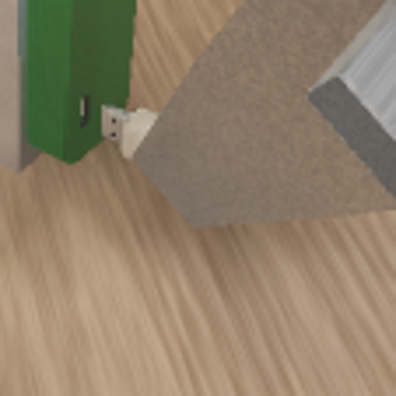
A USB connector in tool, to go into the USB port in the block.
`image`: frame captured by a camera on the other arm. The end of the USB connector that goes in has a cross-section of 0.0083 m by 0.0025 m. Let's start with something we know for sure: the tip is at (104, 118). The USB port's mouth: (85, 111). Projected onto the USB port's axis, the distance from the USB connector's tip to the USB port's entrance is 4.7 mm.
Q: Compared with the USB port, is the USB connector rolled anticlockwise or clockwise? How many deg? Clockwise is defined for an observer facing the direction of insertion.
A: Unclear from this view: somewhere between 26.0° clockwise and 17.0° anticlockwise. A closer look or another angle would help.
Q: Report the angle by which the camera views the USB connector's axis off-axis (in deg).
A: 66.4
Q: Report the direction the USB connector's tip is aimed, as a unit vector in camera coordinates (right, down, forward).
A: [-0.81, -0.40, 0.43]
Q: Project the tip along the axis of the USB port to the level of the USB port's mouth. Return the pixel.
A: (86, 110)
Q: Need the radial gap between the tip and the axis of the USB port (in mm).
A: 0.2
